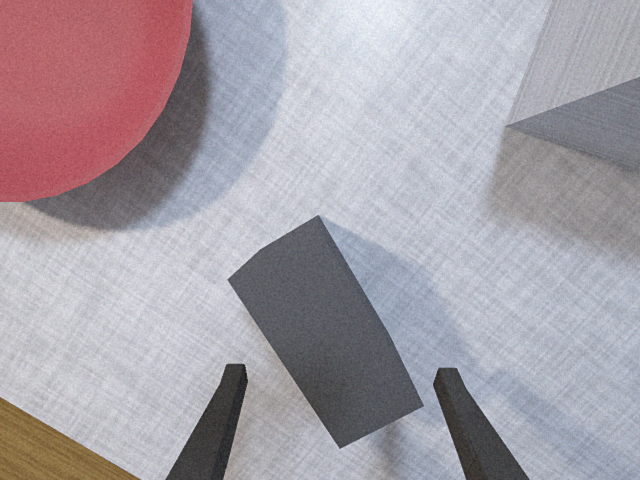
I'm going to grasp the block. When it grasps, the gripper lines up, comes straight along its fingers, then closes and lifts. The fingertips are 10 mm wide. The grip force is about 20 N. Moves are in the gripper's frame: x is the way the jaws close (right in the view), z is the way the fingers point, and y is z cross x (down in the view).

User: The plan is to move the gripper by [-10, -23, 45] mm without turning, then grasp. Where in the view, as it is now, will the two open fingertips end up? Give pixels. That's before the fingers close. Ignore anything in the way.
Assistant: [243, 270] and [397, 273]

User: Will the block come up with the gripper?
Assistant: Yes

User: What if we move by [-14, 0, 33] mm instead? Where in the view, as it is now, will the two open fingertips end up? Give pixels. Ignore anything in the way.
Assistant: [234, 317] and [387, 319]

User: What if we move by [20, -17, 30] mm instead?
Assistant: [296, 297] and [461, 300]
